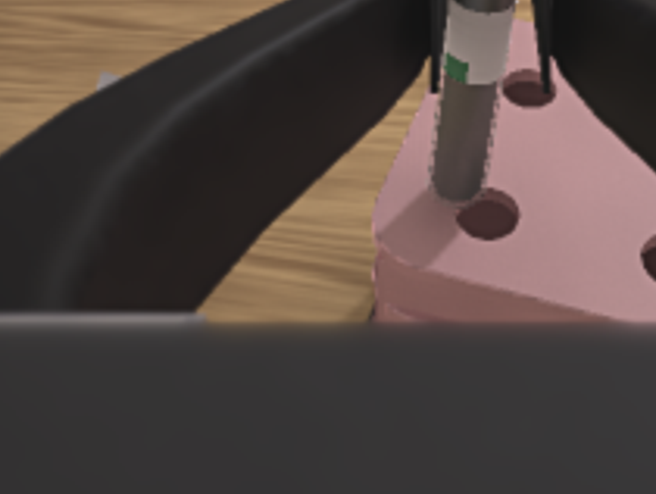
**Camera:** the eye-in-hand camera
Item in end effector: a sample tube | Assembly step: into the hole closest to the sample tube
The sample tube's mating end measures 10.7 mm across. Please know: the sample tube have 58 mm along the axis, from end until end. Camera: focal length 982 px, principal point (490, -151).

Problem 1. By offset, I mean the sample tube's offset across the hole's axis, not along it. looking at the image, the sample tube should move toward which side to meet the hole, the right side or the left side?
the right side
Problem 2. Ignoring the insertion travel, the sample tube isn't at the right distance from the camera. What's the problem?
It's too far from the camera.
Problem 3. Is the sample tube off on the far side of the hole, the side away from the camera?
Yes
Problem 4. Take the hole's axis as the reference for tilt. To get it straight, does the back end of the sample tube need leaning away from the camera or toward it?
Toward the camera
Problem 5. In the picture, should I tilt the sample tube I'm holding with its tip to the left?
No
